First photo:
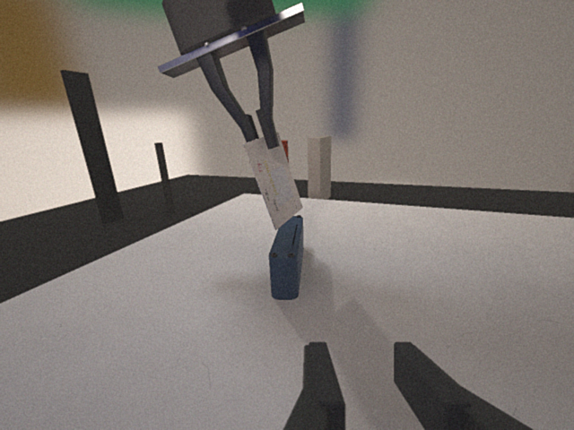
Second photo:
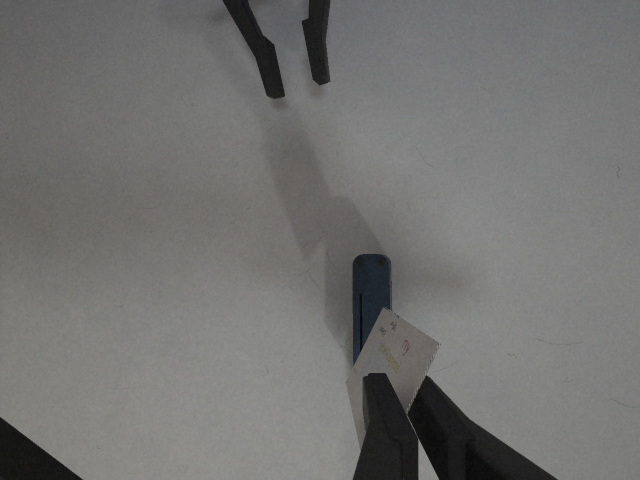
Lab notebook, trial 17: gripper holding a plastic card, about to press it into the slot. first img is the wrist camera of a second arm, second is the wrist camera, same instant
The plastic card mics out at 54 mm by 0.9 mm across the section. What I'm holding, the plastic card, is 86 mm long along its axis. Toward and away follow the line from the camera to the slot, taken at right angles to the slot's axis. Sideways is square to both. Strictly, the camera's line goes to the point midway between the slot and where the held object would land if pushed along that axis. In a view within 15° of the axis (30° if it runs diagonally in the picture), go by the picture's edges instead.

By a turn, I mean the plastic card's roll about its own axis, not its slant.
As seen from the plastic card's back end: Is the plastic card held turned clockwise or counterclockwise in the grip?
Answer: Clockwise

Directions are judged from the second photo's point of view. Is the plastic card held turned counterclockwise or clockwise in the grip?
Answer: Clockwise

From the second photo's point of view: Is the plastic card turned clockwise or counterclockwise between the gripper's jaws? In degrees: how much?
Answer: Clockwise, 28 deg

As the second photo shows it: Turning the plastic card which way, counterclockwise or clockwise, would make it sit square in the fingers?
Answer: Counterclockwise
